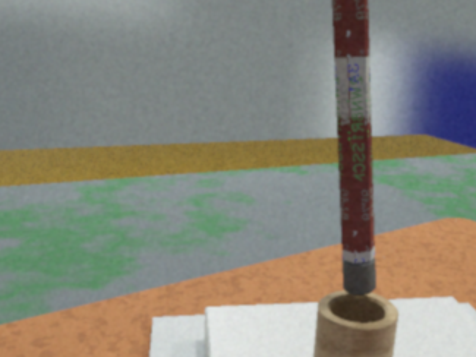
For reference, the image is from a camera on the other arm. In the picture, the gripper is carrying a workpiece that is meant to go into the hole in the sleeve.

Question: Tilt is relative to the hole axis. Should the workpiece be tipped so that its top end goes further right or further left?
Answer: right
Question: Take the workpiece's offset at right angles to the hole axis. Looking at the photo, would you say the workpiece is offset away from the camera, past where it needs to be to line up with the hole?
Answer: Yes
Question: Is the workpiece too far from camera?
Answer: Yes
